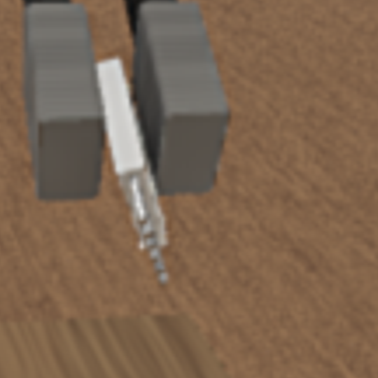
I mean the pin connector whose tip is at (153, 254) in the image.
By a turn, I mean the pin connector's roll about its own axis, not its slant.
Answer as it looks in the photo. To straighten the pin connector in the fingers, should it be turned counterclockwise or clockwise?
Clockwise
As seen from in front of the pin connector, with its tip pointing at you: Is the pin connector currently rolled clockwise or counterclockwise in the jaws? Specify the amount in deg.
Counterclockwise, 17°
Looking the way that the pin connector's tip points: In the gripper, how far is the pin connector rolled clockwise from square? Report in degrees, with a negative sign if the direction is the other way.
+17
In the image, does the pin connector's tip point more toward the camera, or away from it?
Toward
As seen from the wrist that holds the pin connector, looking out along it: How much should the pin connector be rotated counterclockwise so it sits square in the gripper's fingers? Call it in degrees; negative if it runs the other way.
+17
